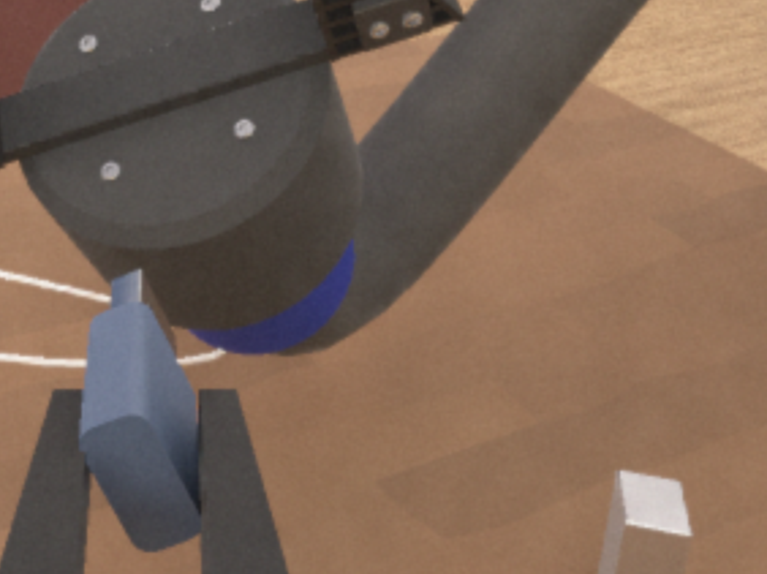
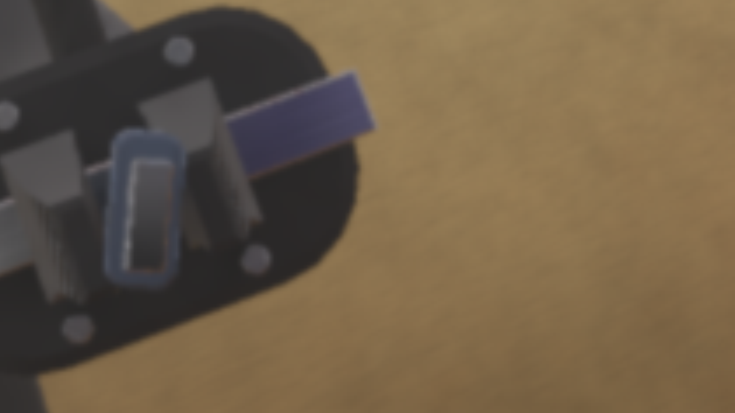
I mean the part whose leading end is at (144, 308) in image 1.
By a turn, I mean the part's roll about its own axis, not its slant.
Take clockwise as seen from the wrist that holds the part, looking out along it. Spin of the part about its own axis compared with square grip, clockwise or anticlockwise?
anticlockwise
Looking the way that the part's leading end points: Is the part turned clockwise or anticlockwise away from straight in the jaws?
anticlockwise
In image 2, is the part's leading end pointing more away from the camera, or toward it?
toward
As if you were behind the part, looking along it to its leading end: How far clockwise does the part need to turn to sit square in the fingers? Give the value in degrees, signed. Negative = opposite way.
25
